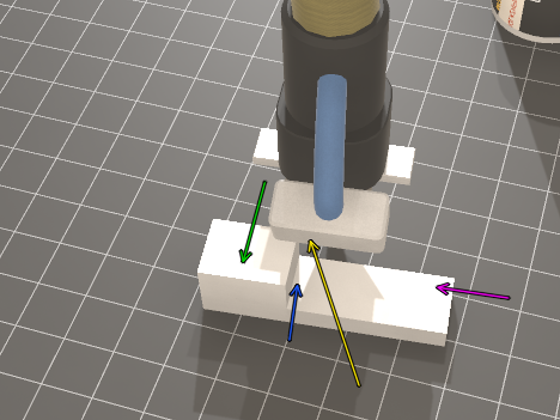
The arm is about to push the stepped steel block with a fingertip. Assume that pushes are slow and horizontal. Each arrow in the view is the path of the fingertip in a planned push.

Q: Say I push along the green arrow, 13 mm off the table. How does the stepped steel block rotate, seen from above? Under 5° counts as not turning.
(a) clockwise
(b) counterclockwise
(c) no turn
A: b
